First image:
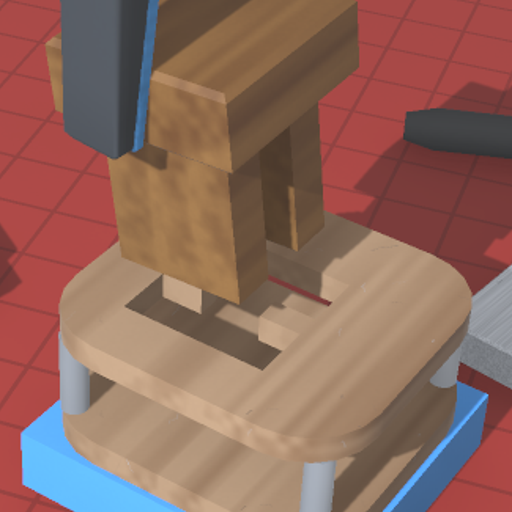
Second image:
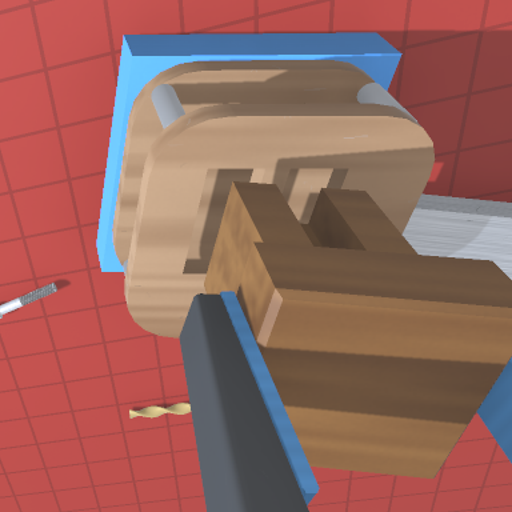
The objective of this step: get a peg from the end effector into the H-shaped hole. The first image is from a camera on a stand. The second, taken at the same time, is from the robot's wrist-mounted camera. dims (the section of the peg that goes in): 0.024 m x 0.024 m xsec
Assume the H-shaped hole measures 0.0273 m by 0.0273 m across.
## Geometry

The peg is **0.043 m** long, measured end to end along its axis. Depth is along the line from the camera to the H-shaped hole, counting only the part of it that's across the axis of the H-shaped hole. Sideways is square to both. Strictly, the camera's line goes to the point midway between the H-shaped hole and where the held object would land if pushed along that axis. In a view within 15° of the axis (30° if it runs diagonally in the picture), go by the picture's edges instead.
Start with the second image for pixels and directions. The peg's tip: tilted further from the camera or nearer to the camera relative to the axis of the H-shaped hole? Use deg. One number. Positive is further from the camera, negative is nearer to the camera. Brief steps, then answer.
Tip at (278, 237)
30 mm back along its center line: (331, 336)
If it were straight, that would be at (339, 349)
The difference has a component of 14.1 px nearer to the camera
At about 4.09 px/mm, that's 14.1 / 4.09 = 3.4 mm
Its rear end leans asin(3.4 / 30) = 7° that way, so its tip points further from the camera
Answer: 7
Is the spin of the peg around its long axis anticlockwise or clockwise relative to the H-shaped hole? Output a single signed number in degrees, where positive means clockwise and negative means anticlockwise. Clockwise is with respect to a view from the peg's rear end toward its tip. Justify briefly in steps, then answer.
Across its tip, its midline runs from (221, 233) to (337, 242)
Matched to the H-shaped hole, that would run from (220, 235) to (337, 240)
So it's rolled about 3° clockwise
Answer: 3
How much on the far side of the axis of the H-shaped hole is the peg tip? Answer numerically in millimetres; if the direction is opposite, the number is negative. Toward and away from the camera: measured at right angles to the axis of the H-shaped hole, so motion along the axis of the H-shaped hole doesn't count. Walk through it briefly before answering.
The second image: tip at (278, 237), H-shaped hole at (260, 224)
The first image: tip at (224, 246), H-shaped hole at (238, 295)
Let g be the gap along the axis, d the offset away from the second image's camera, and s the offset to the right in the second image
s ≈ 1.9 mm
In the second image it looks 3.8 mm out along the axis: 0.66 g + 0.75 d - 0.01 s = 3.8
In the first image it looks -2.8 mm across the axis (right is positive): 1.0 d - 0.04 s = -2.8
Solving: g = 8.9 mm, d = -2.7 mm
Answer: -2.7
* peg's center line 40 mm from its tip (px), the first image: (203, 35)
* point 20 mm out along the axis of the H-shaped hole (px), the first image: (243, 198)
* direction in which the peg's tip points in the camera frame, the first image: [0.06, 0.79, 0.61]
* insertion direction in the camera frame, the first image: [-0.06, 0.80, 0.60]
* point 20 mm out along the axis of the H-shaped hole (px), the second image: (293, 287)
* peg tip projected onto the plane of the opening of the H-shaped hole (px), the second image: (264, 211)
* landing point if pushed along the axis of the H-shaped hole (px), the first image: (222, 288)
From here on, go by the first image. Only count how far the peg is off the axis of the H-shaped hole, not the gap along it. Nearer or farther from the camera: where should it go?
nearer
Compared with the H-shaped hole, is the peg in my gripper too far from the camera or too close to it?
It's too far from the camera.
